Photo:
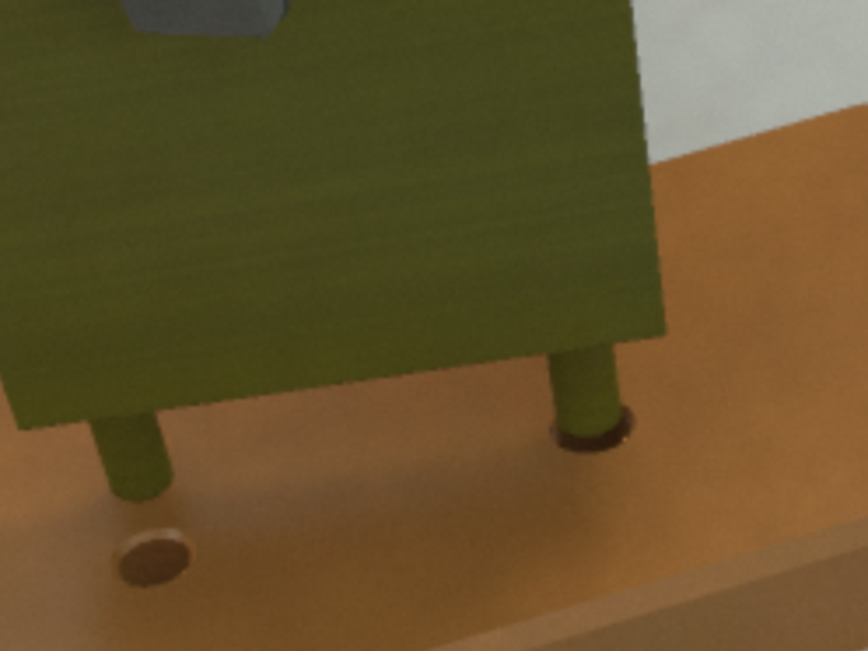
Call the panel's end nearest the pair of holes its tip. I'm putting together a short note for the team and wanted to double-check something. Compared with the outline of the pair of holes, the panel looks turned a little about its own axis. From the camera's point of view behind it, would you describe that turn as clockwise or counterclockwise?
Clockwise
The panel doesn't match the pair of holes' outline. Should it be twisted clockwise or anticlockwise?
anticlockwise
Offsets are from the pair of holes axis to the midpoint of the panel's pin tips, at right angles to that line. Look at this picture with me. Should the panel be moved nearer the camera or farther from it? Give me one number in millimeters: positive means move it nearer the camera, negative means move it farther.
+5.7 mm
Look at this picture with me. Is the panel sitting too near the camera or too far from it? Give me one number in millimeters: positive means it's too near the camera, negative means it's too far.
-5.7 mm
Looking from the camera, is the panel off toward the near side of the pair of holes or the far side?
Far side
